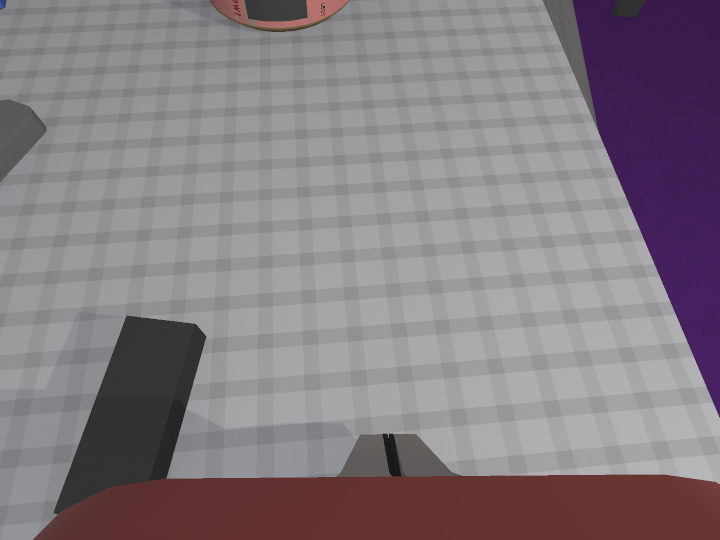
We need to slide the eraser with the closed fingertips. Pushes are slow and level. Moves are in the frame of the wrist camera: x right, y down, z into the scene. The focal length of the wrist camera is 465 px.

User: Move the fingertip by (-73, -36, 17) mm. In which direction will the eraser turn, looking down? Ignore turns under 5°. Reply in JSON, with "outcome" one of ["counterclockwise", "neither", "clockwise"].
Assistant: {"outcome": "counterclockwise"}
